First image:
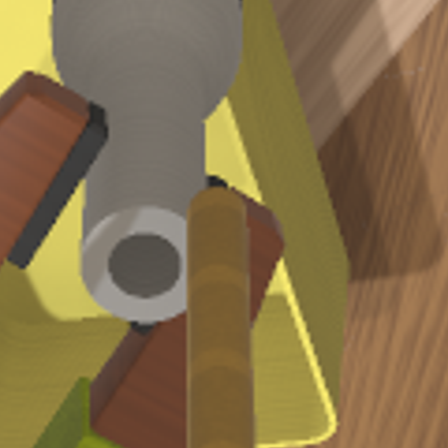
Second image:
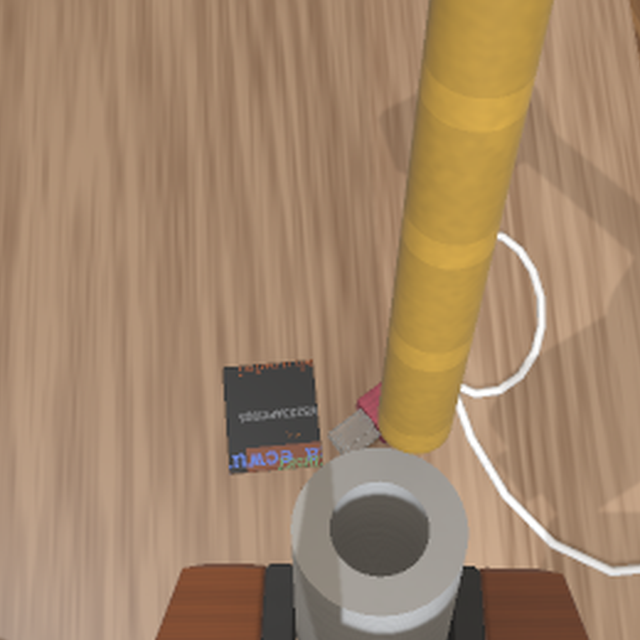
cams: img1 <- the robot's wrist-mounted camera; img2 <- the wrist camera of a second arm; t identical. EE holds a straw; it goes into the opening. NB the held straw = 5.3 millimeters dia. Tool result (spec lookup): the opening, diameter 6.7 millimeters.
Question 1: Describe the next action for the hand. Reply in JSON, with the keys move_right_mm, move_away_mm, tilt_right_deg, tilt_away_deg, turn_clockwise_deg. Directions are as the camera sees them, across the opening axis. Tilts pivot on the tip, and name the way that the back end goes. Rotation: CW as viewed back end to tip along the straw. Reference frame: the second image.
{"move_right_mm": -1.6, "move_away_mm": -8.2, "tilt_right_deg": -2, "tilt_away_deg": 3, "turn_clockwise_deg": 0}

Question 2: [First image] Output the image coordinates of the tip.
(216, 213)

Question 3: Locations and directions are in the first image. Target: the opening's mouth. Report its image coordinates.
(144, 265)

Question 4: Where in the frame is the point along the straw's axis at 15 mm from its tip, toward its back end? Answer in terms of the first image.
(218, 311)

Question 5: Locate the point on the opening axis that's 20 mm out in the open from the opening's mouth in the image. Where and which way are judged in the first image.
(143, 390)

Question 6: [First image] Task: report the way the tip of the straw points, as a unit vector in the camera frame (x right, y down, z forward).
[0.00, -0.73, 0.68]

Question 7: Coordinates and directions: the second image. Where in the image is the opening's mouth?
(379, 528)

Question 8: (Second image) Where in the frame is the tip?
(414, 419)

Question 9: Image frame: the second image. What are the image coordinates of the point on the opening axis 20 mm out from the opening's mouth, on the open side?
(393, 372)

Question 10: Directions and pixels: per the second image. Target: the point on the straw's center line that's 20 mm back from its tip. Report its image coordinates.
(442, 265)

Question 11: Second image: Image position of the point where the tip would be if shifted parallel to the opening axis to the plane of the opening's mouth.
(414, 421)

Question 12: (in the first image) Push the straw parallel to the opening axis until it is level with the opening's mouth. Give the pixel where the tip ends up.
(216, 211)

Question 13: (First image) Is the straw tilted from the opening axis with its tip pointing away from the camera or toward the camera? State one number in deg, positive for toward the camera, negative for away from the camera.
3

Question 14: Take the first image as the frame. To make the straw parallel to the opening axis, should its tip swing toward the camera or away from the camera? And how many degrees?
3 degrees away
